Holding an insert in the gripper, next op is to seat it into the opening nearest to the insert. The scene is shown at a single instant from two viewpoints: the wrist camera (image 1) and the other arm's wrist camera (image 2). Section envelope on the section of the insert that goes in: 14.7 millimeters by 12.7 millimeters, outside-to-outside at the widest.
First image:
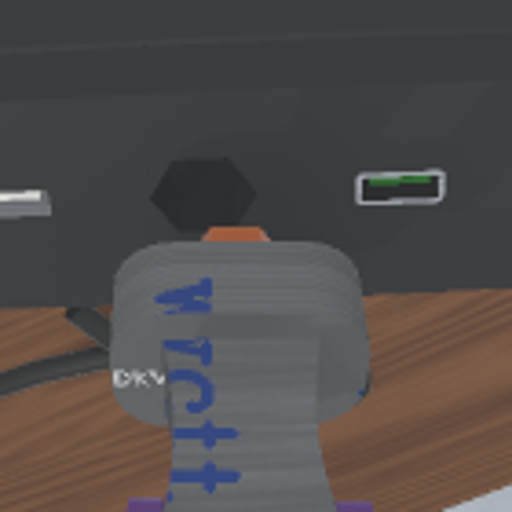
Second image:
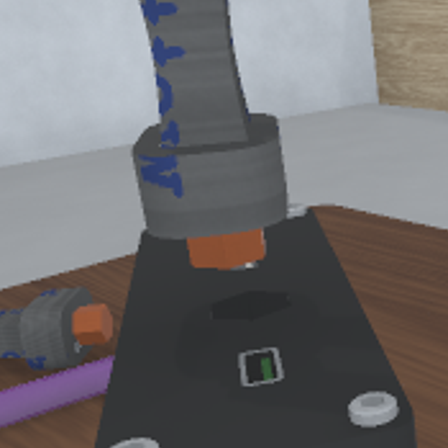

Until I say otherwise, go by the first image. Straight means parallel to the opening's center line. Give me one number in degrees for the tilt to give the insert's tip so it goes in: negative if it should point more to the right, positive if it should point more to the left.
-2°

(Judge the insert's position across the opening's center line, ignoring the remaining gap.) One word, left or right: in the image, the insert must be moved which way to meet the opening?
left

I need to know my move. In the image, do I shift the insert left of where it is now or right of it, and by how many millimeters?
Left of it, 4.8 mm

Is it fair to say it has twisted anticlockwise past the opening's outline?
No

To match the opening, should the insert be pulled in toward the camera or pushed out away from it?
Pulled in

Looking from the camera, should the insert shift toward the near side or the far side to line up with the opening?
Near side
